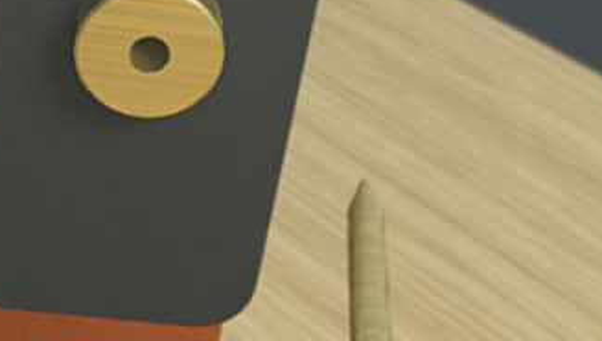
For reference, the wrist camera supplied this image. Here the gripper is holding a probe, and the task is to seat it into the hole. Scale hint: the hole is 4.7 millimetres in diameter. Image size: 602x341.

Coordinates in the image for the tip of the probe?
(364, 179)
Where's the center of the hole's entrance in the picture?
(149, 54)
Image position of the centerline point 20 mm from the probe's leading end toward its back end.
(370, 319)
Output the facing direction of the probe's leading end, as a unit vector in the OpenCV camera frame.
[-0.01, -0.40, 0.91]
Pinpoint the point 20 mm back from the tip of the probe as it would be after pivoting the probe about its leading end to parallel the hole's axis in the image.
(394, 308)
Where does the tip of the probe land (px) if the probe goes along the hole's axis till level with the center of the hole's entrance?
(333, 50)
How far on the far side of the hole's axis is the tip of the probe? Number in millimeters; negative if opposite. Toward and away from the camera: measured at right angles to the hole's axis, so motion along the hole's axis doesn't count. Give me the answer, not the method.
2.2
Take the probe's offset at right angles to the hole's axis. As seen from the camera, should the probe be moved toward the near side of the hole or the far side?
near
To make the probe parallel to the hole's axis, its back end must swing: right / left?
Right
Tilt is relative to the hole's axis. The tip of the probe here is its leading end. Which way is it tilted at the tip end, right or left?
right
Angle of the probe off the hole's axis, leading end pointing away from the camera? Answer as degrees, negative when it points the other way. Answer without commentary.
-2.6
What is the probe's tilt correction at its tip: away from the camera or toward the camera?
The tip needs 2.6° away from the camera.
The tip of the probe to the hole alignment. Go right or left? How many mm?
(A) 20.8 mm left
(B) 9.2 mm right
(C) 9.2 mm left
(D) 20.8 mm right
A
